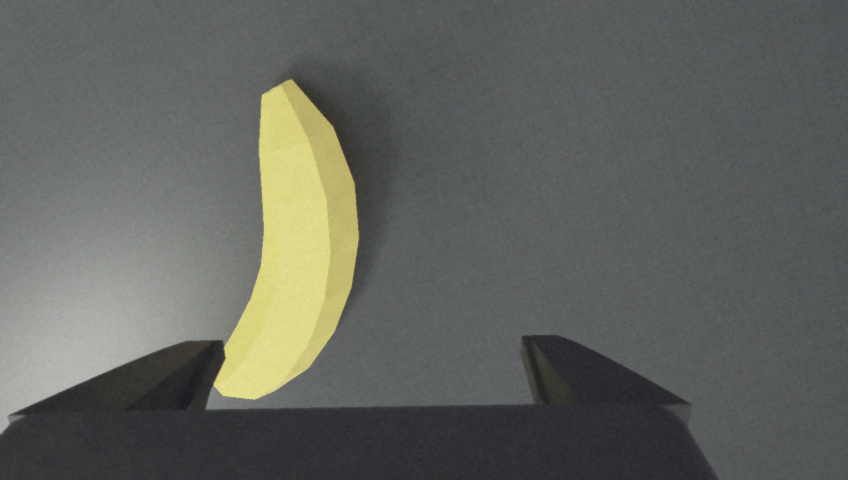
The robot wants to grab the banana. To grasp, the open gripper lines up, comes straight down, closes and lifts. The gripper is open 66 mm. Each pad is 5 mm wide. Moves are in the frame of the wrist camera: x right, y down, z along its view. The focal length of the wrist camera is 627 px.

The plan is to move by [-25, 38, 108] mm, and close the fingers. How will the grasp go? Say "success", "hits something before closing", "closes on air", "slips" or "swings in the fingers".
hits something before closing

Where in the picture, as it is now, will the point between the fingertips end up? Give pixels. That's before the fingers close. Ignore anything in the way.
[331, 395]

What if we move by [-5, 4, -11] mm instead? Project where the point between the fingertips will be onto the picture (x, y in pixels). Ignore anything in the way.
[345, 375]
